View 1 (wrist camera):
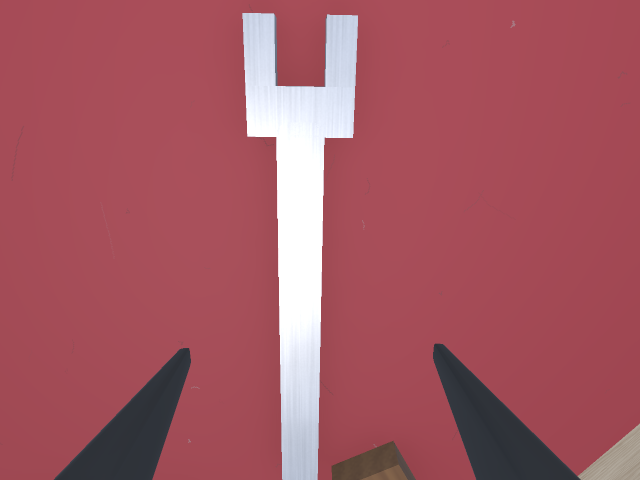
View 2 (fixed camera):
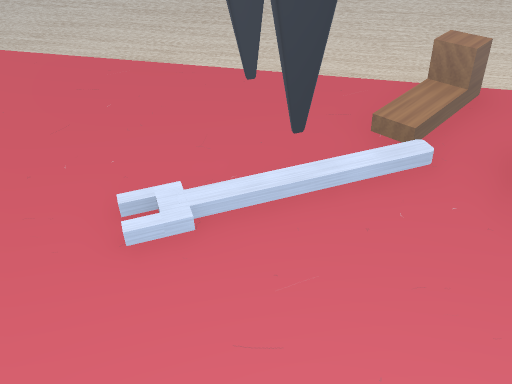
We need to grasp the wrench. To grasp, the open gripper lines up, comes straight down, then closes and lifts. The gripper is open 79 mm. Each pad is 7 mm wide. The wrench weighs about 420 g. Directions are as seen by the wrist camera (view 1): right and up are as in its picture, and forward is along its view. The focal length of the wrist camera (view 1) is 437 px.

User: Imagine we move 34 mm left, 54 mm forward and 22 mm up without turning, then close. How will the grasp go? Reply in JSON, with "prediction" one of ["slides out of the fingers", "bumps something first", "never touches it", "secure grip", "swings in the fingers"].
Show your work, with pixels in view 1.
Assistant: Open fingertips: [149, 273] and [326, 270]
Their height above the table: 6 mm
Way in: clear.
The fingers overlap it by 5 mm from their tips.
Width at the pads: 18 mm
Once gripped, the pads press on it head-on.
Weight: about 420 g
Center of mass: [300, 269], 1 mm horizontally from the middle of where it's gripped
The pads can hold that.
Answer: {"prediction": "secure grip"}
